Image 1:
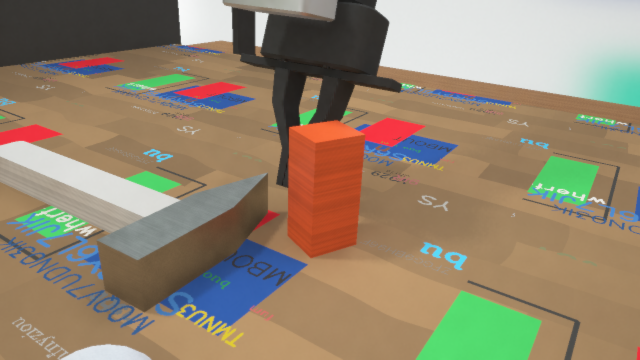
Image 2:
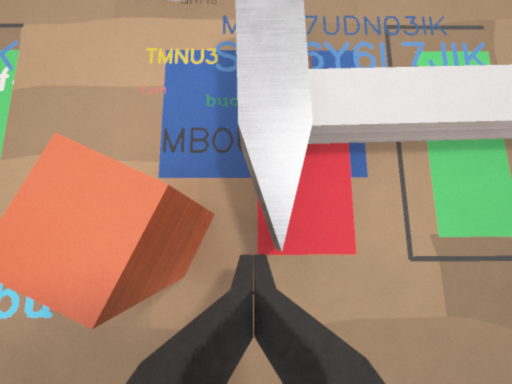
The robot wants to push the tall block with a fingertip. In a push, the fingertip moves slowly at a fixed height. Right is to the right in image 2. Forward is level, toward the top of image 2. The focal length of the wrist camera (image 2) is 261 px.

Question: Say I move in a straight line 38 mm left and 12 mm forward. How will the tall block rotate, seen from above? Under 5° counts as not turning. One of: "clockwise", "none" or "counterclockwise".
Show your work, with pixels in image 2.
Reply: The push goes from [253, 275] to [164, 245].
In image 2, it goes mostly left.
The center of mass is at [142, 230]. Projected to the push's height, it's at [158, 231].
The push's line passes below the center of mass.
Pushing left, below the center of mass, turns it clockwise.
Answer: clockwise

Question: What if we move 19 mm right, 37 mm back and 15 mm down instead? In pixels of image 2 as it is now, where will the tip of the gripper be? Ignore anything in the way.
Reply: [294, 355]

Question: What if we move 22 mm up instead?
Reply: [253, 284]
